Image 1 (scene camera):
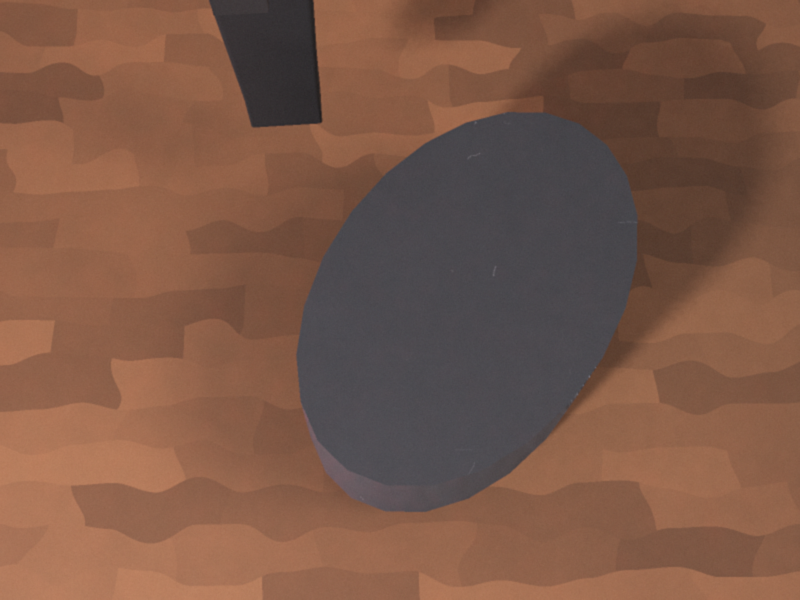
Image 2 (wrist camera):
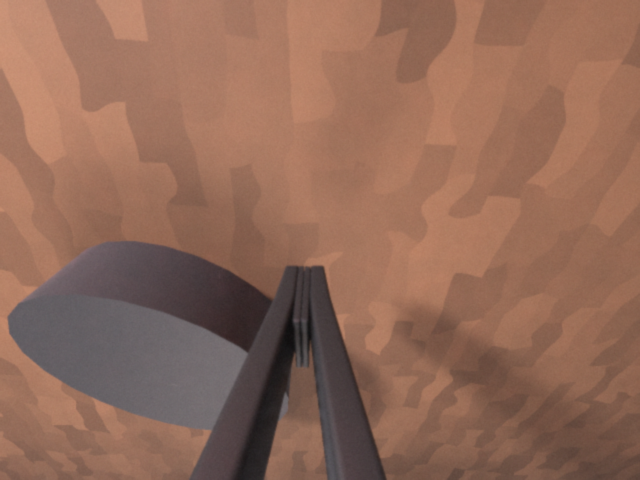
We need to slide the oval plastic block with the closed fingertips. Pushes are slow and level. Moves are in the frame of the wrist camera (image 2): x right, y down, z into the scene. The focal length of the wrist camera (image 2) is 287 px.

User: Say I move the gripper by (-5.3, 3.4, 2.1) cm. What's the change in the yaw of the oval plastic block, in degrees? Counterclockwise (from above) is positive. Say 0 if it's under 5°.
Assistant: 0

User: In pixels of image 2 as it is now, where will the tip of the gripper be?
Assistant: (196, 351)

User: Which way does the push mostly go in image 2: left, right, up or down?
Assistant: left

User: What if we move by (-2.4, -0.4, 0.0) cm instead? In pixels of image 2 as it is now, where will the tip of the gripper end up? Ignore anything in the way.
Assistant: (246, 277)

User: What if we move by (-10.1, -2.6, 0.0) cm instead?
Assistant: (54, 223)

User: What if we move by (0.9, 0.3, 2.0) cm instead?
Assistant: (326, 286)

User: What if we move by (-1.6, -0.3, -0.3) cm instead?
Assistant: (263, 281)

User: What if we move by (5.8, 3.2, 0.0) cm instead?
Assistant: (449, 367)

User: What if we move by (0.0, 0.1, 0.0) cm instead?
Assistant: (305, 290)

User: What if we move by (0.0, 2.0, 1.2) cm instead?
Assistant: (306, 329)
